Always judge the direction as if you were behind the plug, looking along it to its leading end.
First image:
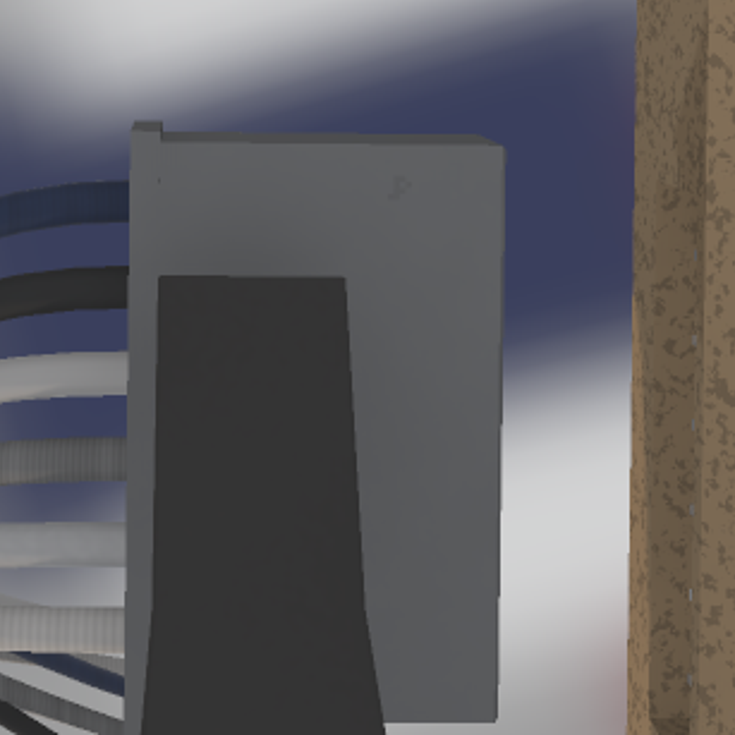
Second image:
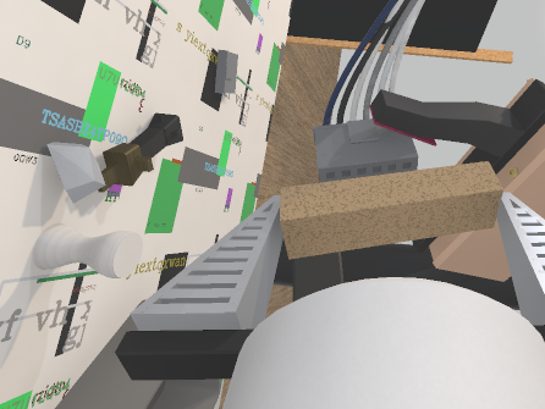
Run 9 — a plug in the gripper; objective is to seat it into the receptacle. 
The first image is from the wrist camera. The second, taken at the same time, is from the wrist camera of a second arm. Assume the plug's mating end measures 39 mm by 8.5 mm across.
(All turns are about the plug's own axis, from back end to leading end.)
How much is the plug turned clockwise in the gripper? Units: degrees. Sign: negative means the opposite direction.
31
